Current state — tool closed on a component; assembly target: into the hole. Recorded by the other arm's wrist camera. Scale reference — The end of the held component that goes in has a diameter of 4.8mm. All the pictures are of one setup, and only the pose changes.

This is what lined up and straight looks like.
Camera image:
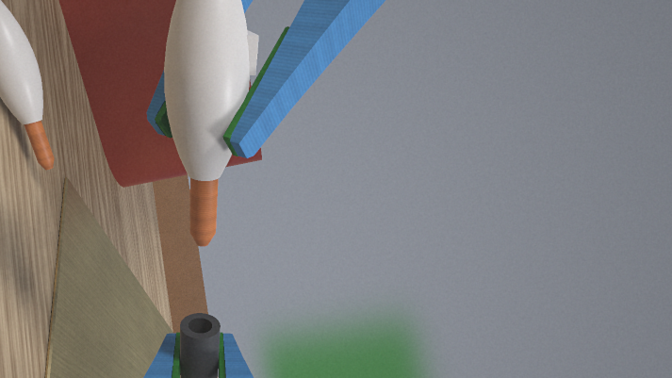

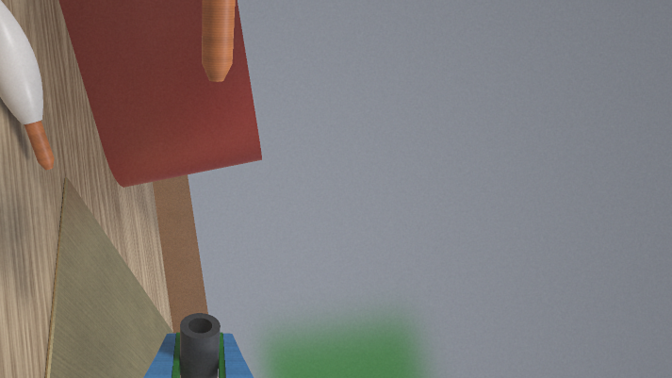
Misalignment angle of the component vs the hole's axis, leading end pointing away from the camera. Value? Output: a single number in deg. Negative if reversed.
-1
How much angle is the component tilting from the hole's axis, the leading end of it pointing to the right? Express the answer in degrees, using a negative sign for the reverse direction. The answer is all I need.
1
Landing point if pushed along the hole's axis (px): (207, 317)
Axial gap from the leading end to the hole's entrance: 4.74 cm

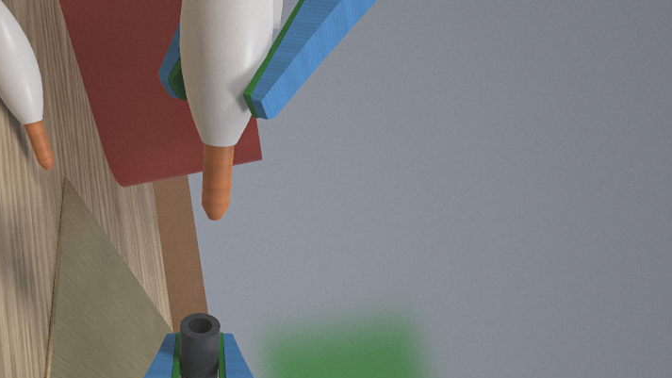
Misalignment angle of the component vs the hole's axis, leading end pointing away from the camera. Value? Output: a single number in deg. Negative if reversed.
0
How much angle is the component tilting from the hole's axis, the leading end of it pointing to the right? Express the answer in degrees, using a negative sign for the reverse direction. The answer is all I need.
-1
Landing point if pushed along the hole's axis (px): (209, 333)
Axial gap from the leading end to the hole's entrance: 2.61 cm

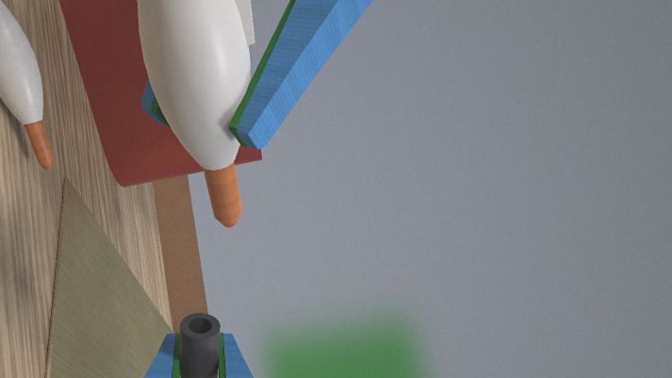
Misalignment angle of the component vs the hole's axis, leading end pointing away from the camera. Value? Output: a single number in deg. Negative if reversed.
17
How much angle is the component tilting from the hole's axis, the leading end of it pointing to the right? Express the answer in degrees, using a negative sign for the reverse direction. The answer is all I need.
11
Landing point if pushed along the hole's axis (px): (222, 339)
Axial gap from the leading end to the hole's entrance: 2.61 cm

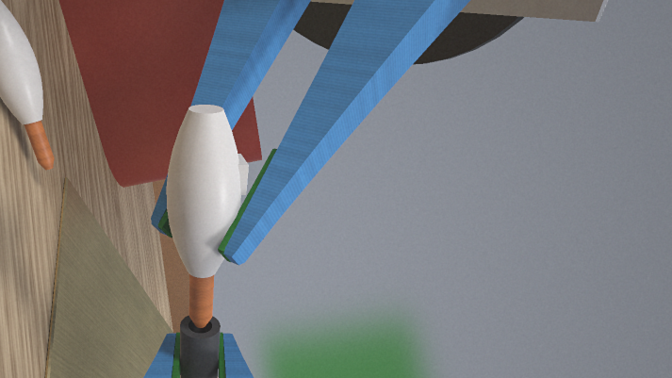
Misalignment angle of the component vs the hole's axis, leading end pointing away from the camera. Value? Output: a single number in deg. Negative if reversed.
0
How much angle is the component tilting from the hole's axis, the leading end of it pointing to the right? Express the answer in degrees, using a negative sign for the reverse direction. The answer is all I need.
0
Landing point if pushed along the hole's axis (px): (200, 325)
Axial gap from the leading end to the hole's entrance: 0.03 cm

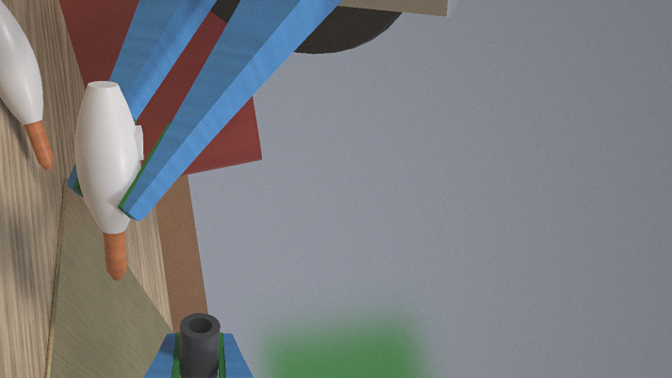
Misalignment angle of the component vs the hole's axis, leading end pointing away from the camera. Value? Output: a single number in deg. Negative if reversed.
1
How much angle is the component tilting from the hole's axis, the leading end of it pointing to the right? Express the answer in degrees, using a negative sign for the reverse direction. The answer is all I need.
-1
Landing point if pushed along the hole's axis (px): (117, 278)
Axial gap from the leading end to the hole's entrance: 0.02 cm

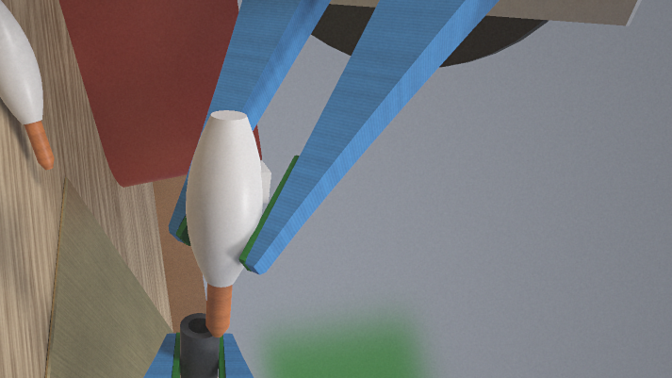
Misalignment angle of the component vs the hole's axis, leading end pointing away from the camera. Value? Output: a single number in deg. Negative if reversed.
0
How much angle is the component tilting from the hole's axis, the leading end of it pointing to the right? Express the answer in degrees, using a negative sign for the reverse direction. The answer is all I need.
0
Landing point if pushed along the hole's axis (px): (217, 334)
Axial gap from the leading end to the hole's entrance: 0.02 cm

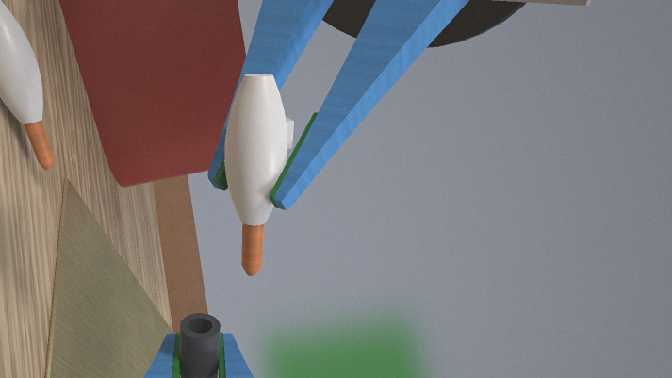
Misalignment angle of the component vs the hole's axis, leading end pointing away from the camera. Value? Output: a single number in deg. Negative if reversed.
-5
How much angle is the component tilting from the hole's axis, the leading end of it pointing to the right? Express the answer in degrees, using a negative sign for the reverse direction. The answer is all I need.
3
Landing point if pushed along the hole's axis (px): (250, 280)
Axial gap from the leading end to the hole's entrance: 0.19 cm
